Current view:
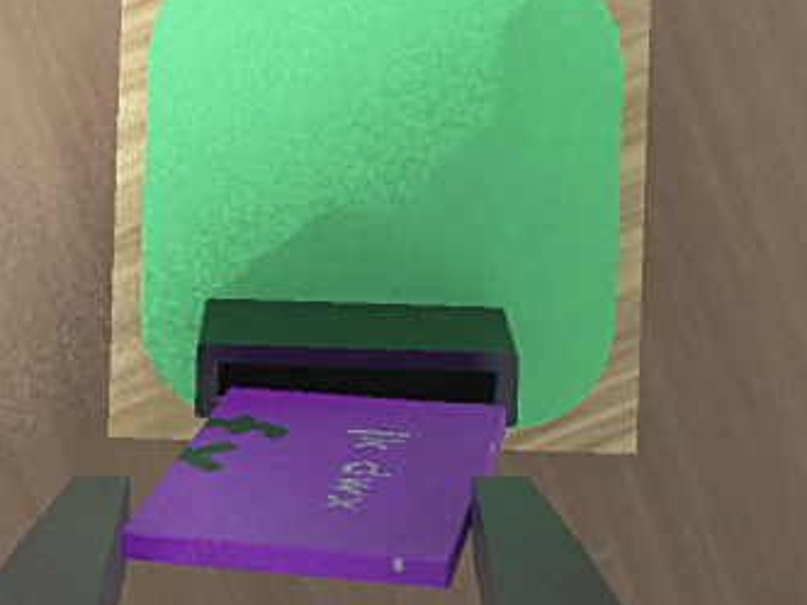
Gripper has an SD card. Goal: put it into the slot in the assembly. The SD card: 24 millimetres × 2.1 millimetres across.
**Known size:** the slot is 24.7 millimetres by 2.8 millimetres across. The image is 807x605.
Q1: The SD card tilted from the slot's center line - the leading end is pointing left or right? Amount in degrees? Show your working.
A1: Leading end at (367, 409)
30 mm back along its center line: (288, 549)
If it were straight, that would be at (377, 551)
The difference has a component of 88.2 px left
At about 13.86 px/mm, that's 88.2 / 13.86 = 6.4 mm
Its back end leans asin(6.4 / 30) = 12° that way, so its leading end points right
Answer: Right, 12 deg
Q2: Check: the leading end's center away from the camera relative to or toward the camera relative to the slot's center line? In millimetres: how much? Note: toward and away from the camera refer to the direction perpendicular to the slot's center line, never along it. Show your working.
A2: Leading end at (367, 409), slot at (356, 385)
Gap along the axis ≈ 4.3 mm
Pushed straight in, it lands at (365, 392)
Its miss has a component of 7.3 px away from the camera
Scale that way ≈ 11.35 px/mm
Offset = 7.3 / 11.35 = 0.6 mm
Answer: Away, 0.6 mm
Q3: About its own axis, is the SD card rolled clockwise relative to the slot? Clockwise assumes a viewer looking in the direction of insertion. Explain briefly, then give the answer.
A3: Across its leading end, its midline runs from (232, 398) to (505, 419)
Matched to the slot, that would run from (232, 394) to (505, 423)
So it's rolled about 2° counterclockwise
Answer: No
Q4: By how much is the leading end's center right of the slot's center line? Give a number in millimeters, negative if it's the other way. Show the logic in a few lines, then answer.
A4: Leading end at (367, 409), slot at (356, 385)
Gap along the axis ≈ 4.3 mm
Pushed straight in, it lands at (365, 392)
Its miss has a component of 8.5 px right
Scale that way ≈ 11.35 px/mm
Offset = 8.5 / 11.35 = 0.7 mm
Answer: +0.7
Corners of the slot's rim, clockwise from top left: (217, 365), (497, 374), (496, 405), (216, 396)
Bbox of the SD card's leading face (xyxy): [232, 386, 505, 431]
